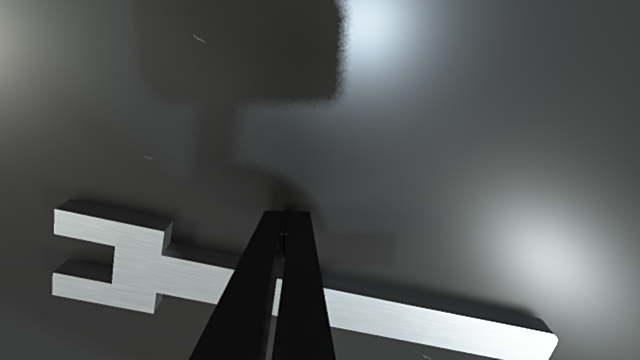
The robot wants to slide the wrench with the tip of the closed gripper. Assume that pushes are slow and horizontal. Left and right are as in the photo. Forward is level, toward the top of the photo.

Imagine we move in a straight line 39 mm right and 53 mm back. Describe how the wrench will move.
It slides, and turns clockwise by about 10° (seen from above).
